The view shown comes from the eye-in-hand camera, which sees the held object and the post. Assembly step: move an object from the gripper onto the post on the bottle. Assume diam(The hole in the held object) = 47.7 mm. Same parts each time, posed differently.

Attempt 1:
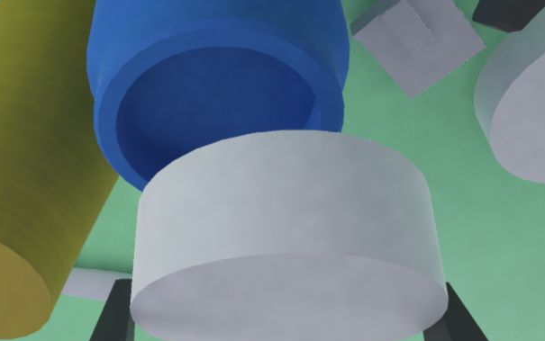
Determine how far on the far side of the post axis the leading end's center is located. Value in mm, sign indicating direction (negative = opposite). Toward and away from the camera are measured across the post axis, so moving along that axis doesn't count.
8

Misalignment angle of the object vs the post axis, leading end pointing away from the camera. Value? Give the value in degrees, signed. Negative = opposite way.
-8.2
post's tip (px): [217, 136]
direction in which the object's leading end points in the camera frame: [0.04, -0.91, 0.40]

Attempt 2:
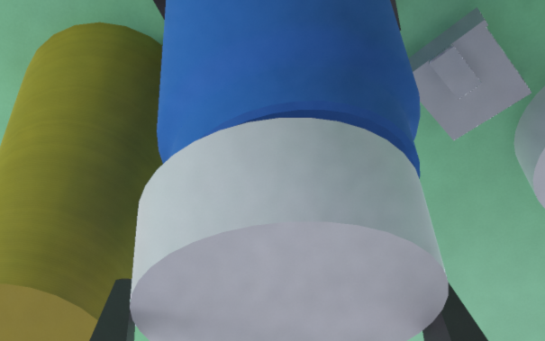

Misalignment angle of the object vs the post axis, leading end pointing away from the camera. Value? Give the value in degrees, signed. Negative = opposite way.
0.0
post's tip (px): [290, 201]
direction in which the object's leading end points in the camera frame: [0.03, -0.85, 0.53]

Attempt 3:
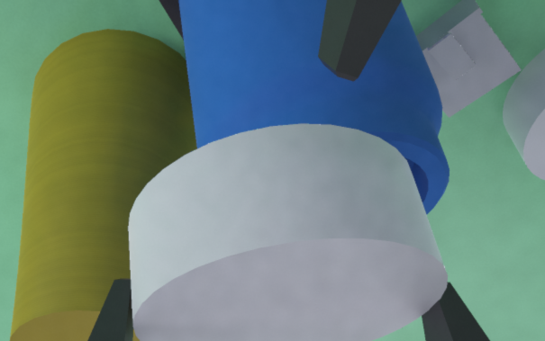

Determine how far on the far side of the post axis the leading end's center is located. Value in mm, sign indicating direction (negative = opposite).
-15

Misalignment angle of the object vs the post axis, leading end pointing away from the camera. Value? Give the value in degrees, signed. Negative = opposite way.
0.0
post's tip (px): [332, 211]
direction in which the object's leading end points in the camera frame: [-0.08, -0.88, 0.46]

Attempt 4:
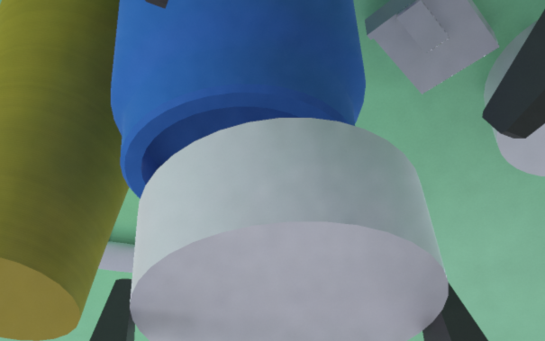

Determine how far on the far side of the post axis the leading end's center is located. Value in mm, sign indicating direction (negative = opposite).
-1

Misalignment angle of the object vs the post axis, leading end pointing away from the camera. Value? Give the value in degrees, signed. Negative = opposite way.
7.3
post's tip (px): [236, 173]
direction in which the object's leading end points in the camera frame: [0.03, -0.85, 0.53]

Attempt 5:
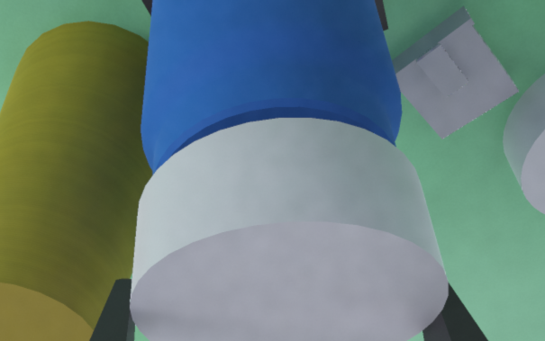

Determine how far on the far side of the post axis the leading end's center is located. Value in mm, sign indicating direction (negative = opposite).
0

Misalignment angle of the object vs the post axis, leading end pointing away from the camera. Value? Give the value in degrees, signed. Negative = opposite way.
0.0
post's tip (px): [272, 198]
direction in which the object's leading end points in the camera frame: [0.03, -0.85, 0.53]

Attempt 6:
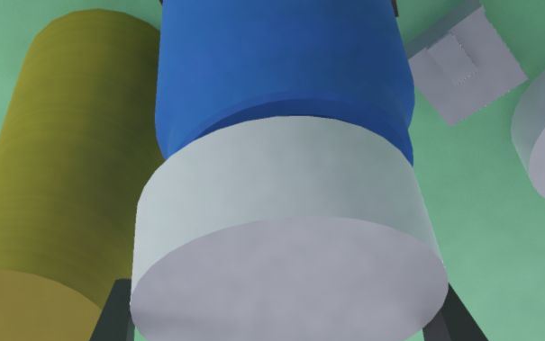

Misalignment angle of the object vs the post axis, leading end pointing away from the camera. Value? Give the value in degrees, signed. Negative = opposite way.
2.8
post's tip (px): [286, 188]
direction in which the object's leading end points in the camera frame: [0.01, -0.83, 0.56]
